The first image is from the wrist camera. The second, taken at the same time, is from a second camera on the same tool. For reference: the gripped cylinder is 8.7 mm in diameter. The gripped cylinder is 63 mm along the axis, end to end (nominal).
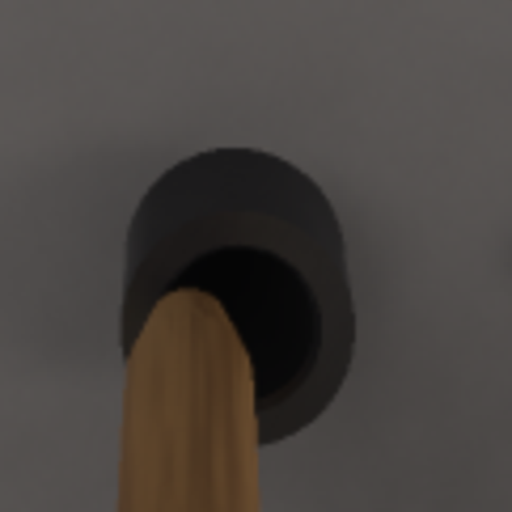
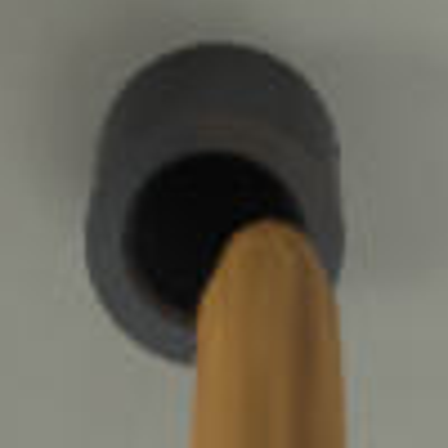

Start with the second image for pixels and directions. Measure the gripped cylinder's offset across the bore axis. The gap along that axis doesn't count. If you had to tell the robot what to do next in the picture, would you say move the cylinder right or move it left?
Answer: I'd say move it left.
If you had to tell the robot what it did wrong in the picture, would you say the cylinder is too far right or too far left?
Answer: I'd say it's too far right.
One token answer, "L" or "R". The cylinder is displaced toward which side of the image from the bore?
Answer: R
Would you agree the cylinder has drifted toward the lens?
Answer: No
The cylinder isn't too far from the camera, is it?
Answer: Yes, it is.
